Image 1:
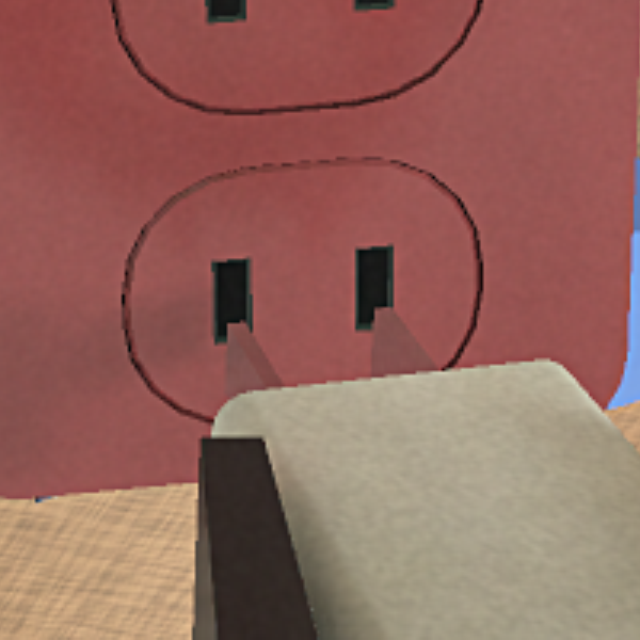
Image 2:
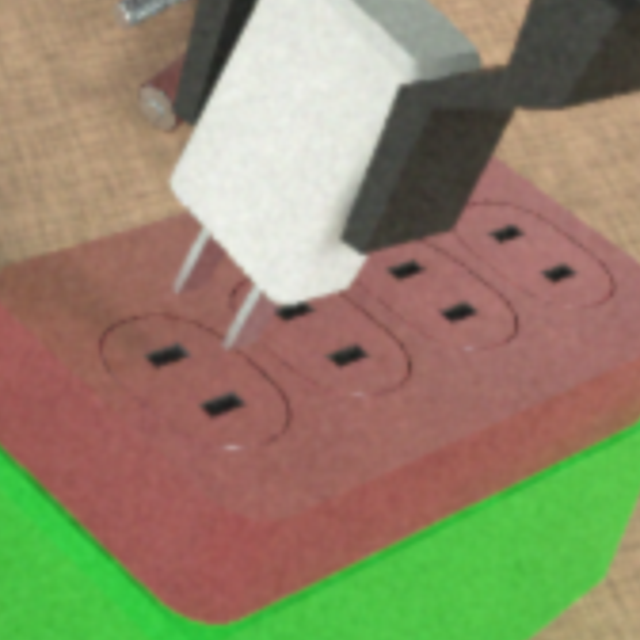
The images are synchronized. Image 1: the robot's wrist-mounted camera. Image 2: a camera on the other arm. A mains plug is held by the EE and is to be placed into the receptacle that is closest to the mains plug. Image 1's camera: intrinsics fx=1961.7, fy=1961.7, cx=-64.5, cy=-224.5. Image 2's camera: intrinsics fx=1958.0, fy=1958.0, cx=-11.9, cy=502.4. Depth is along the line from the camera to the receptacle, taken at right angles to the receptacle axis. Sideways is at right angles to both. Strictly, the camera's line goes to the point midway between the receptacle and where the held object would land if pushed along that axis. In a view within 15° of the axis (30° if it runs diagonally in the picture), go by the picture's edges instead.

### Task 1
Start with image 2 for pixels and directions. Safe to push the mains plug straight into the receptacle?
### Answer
Not yet. Swing the mains plug's back end 5 degrees left and 3 degrees away from the camera, pivoting on its tip. Turn it 3 degrees counterclockwise, as seen from its back end. Move the mains plug 1.2 mm right and 2.5 mm towards the camera. Then slide it straight in.
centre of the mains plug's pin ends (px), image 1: [306, 346]
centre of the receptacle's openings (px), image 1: [303, 295]
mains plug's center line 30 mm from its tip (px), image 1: [462, 582]
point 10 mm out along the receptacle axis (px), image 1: [333, 357]
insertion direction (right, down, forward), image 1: [-0.07, -0.27, 0.96]
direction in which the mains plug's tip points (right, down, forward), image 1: [-0.18, -0.26, 0.95]
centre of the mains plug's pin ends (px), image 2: [212, 316]
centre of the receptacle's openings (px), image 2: [195, 379]
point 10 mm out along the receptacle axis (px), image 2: [215, 329]
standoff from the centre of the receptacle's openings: 10.4 mm
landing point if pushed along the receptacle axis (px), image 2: [191, 368]
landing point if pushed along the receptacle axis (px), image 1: [277, 282]
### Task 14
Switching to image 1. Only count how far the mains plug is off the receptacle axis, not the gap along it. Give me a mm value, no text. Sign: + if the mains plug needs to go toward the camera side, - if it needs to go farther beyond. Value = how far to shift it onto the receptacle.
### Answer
-2.3
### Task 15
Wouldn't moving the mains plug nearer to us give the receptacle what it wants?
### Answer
No
